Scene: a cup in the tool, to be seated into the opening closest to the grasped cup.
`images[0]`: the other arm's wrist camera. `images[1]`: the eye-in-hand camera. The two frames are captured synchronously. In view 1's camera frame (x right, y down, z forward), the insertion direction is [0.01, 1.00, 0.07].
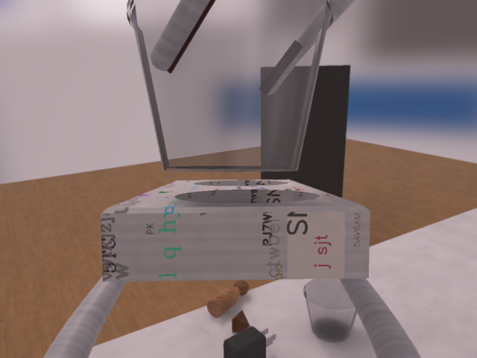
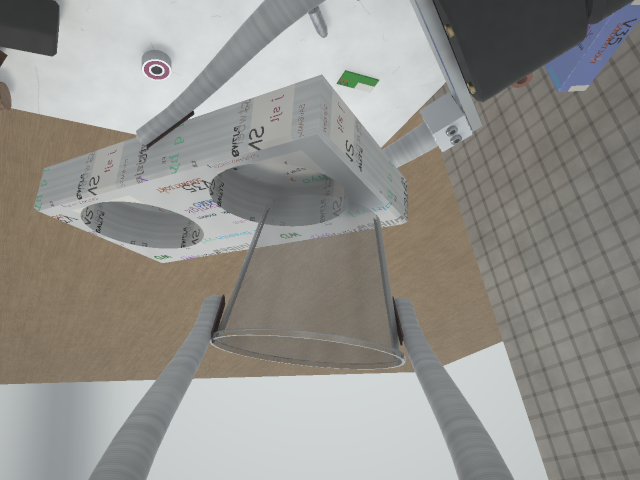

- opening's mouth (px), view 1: (246, 195)
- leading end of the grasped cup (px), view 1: (230, 170)
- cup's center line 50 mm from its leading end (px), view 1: (230, 28)
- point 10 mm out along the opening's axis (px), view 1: (246, 170)
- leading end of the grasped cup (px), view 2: (321, 221)
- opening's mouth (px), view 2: (279, 198)
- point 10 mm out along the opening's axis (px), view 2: (277, 220)
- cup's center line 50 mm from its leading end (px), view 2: (308, 346)
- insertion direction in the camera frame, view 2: [0.05, -0.93, 0.35]
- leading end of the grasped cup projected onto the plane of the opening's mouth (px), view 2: (322, 197)
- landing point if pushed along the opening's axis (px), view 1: (230, 199)
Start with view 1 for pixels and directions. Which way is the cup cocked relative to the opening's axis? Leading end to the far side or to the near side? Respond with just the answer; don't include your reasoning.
near side
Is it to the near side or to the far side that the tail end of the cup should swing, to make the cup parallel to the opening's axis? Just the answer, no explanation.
near side
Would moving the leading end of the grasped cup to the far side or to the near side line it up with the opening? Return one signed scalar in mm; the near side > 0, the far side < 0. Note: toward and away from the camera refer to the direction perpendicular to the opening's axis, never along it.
-17.1
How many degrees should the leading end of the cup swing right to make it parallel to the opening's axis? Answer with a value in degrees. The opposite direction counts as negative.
0
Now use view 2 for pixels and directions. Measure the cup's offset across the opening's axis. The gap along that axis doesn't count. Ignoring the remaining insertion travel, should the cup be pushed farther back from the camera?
Yes.
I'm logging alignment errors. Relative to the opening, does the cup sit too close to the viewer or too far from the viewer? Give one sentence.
It sits too close to the viewer.
